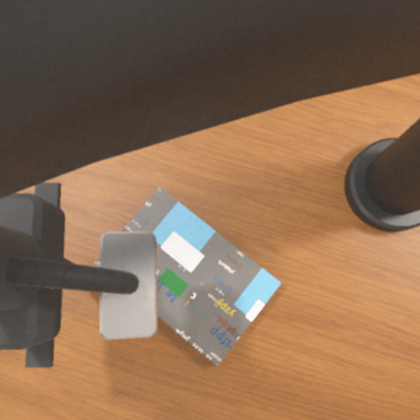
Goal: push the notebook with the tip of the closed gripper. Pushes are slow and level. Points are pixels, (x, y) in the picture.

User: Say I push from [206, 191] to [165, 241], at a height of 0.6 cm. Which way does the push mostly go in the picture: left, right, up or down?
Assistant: down

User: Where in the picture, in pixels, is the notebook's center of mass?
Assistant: [187, 273]

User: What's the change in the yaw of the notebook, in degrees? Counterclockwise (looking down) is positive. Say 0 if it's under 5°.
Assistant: 21
